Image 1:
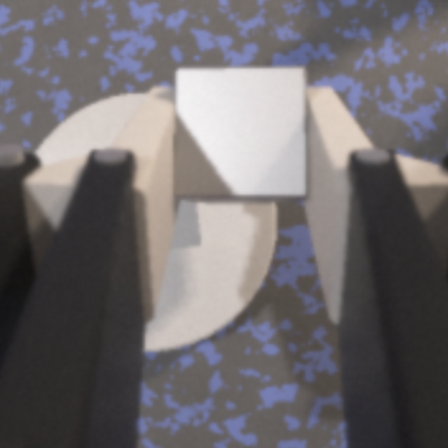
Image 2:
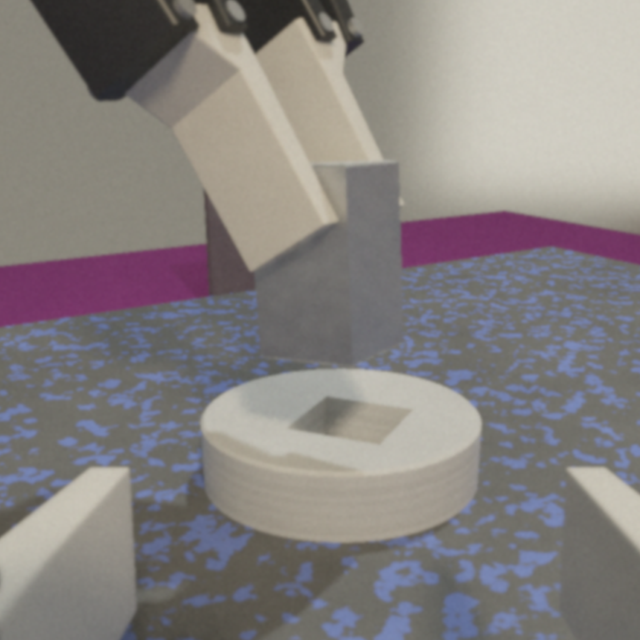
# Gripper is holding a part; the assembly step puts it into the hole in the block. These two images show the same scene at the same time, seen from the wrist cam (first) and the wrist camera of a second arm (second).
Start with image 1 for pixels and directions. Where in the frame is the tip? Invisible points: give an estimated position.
(245, 154)
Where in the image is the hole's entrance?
(150, 204)
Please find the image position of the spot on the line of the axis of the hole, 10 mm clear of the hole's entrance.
(145, 201)
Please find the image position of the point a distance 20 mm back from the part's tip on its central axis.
(243, 145)
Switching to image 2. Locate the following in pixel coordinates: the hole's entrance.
(351, 418)
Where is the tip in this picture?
(333, 350)
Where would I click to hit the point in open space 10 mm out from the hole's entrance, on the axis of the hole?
(351, 385)
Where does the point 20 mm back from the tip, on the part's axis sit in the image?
(329, 267)
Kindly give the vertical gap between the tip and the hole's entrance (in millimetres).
29.3 mm
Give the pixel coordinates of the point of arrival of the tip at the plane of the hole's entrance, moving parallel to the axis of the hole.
(333, 462)
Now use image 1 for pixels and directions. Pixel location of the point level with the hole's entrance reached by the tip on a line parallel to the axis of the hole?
(243, 171)
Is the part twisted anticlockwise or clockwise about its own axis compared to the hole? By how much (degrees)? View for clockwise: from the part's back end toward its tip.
Clockwise, 7°
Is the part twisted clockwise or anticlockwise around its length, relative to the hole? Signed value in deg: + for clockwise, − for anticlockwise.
7
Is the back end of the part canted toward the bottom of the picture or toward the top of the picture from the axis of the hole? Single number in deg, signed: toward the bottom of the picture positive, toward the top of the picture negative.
4
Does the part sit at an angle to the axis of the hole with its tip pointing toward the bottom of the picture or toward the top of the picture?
Up
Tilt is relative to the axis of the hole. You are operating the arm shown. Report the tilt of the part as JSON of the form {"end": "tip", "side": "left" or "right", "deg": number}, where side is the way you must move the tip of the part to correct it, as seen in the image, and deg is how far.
{"end": "tip", "side": "left", "deg": 2}
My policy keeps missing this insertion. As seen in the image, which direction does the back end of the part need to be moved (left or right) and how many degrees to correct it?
Right, 2 degrees
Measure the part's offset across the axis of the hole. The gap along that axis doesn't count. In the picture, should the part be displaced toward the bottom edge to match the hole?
Yes
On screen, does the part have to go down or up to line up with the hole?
Down
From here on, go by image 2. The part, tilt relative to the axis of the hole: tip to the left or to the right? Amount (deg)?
Right, 2°
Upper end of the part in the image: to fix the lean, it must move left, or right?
right
